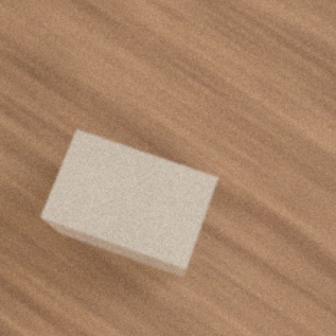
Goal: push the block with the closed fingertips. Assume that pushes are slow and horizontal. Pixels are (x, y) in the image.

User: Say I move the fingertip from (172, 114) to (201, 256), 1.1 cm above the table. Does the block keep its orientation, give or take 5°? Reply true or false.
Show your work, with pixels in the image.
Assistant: In the image, it goes mostly down.
The center of mass is at (133, 207).
The push's line passes right of the center of mass.
Pushing down, right of the center of mass, turns it clockwise.
Answer: false
